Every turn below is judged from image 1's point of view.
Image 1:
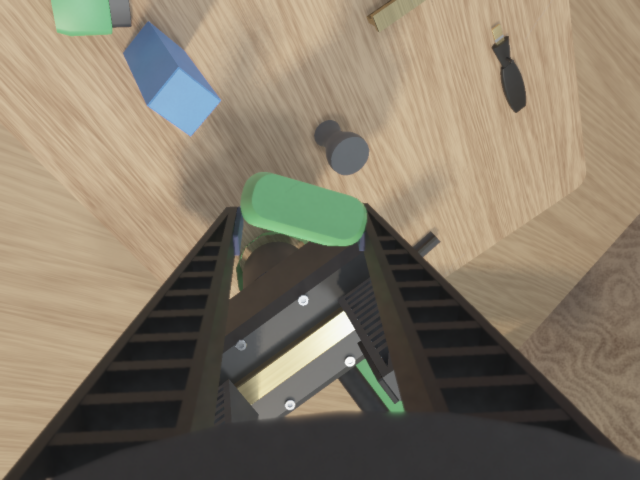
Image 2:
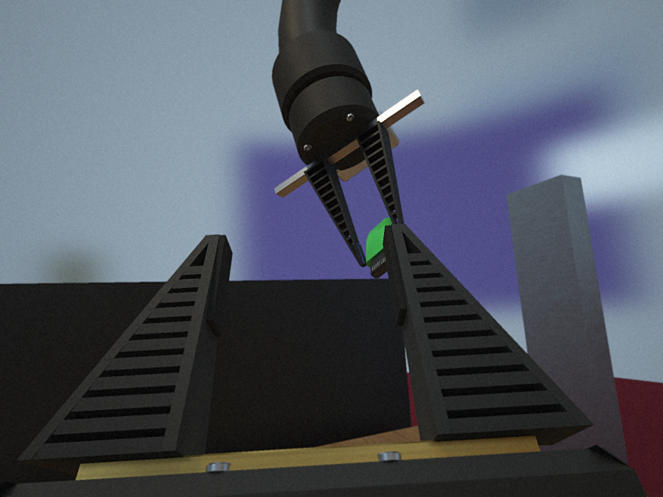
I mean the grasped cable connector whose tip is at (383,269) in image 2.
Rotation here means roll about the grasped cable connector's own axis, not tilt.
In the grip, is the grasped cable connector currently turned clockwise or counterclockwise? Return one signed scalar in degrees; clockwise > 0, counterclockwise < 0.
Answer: 17
